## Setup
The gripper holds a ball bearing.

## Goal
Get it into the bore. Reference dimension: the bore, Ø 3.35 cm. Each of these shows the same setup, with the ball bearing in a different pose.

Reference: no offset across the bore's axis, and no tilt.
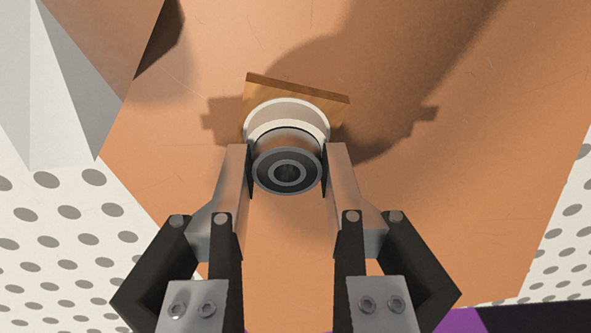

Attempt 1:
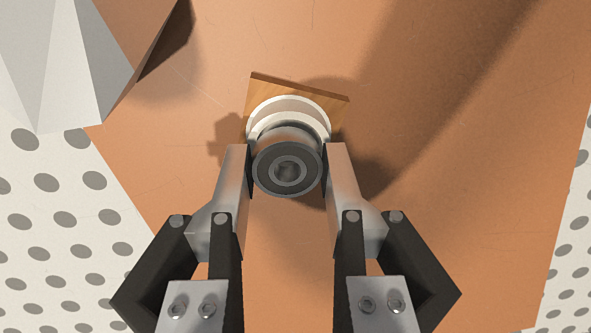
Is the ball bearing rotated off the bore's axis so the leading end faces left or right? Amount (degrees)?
3° left
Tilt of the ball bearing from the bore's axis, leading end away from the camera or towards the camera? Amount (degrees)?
0°
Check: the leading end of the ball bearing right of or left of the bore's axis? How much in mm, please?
1.5 mm left
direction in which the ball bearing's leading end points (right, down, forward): [-0.08, -0.60, 0.80]

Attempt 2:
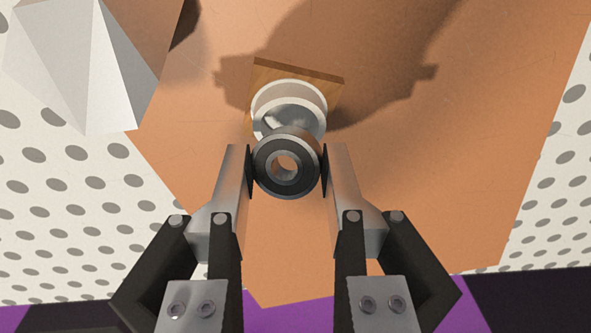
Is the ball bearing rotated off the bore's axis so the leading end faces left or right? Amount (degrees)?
13° right
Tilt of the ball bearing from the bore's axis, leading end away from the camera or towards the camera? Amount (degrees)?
26° away
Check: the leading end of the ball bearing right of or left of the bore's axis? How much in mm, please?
0.0 mm
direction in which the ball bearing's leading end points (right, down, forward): [0.20, -0.38, 0.90]

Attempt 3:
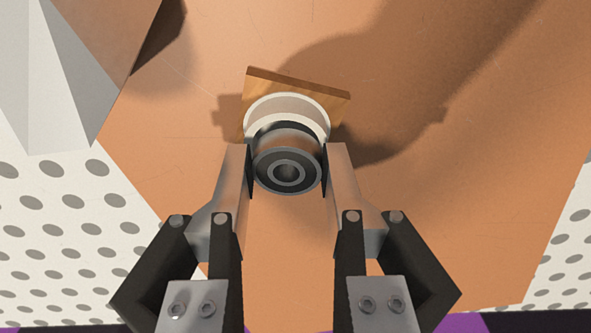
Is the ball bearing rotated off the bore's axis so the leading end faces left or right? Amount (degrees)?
3° right
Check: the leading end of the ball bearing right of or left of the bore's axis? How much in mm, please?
1.3 mm right
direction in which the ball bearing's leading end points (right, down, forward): [0.06, -0.71, 0.70]

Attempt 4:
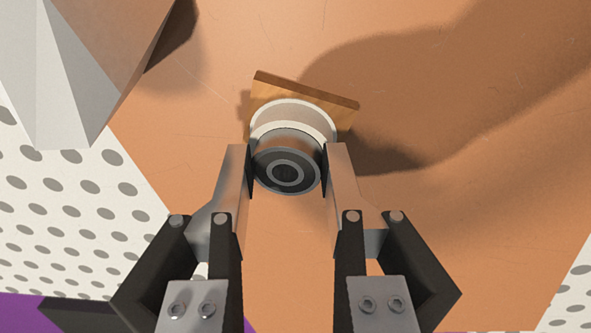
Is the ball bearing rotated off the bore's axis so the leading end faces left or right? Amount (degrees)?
1° right
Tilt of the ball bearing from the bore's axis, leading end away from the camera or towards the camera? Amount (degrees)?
1° away
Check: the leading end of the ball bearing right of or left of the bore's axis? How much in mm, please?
0.0 mm
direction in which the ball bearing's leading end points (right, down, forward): [0.14, -0.71, 0.69]

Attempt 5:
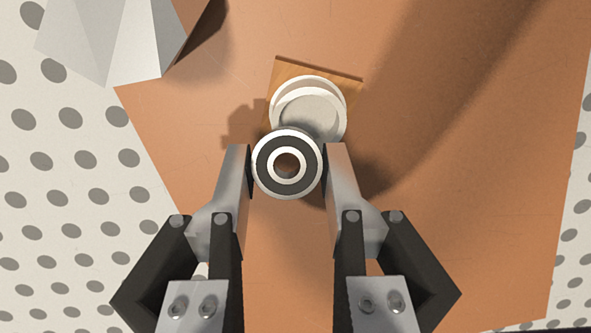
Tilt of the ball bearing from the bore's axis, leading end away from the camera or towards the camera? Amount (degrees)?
19° away
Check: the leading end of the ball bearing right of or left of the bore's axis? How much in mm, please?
12.1 mm left
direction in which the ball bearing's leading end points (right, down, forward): [0.00, -0.24, 0.97]

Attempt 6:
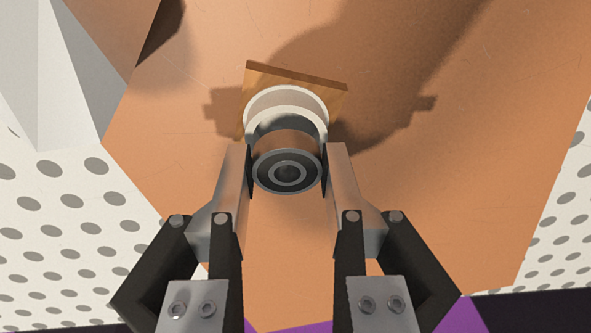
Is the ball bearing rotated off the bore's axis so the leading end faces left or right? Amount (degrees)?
1° left
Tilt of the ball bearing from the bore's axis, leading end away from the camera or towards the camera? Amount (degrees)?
2° towards
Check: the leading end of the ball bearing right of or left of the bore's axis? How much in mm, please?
0.0 mm
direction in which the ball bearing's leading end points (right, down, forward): [-0.05, -0.74, 0.67]

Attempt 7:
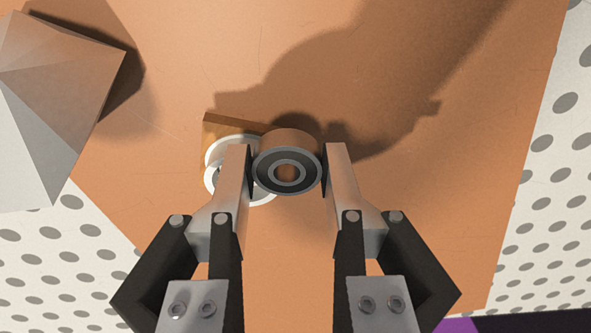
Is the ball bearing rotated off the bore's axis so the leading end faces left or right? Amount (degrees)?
2° right
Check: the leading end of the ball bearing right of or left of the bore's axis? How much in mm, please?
21.5 mm right
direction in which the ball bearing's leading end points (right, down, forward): [0.00, -0.71, 0.71]
